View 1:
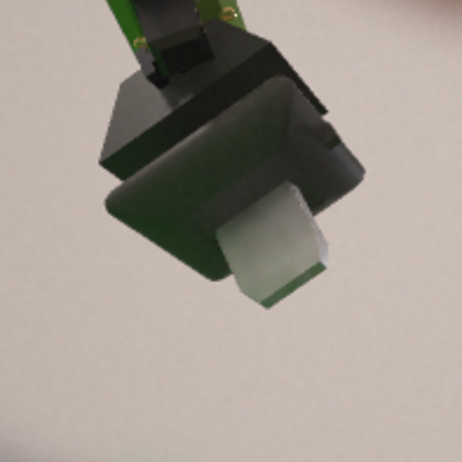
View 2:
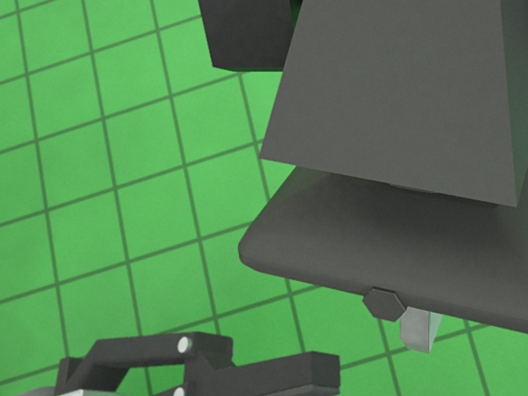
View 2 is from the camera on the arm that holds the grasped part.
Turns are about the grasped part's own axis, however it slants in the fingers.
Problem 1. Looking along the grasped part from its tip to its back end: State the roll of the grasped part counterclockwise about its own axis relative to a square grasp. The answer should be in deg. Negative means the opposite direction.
+16

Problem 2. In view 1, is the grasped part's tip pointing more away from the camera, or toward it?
Toward

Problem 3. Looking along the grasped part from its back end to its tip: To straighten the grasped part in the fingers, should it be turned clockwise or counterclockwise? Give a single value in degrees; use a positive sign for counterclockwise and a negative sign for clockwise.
+16

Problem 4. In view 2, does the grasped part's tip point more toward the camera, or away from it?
Away
